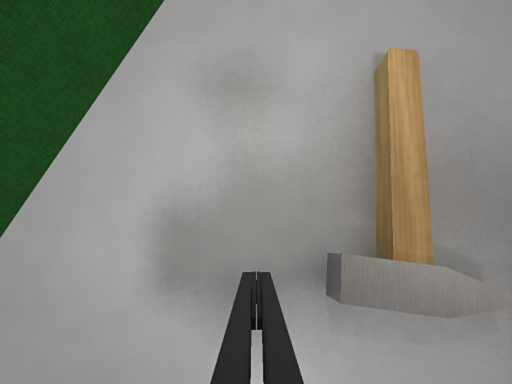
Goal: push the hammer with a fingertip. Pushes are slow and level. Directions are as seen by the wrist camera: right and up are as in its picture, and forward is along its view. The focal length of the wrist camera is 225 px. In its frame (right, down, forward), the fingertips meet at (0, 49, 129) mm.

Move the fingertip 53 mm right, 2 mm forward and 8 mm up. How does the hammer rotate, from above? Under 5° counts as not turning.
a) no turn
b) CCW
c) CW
a
